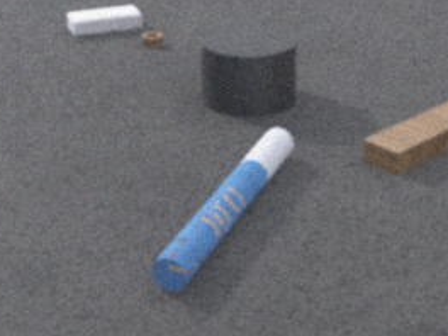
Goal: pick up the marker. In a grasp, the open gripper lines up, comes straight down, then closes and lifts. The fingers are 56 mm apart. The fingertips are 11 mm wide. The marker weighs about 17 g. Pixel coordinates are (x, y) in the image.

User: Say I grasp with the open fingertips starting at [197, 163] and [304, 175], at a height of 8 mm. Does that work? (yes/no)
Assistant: yes
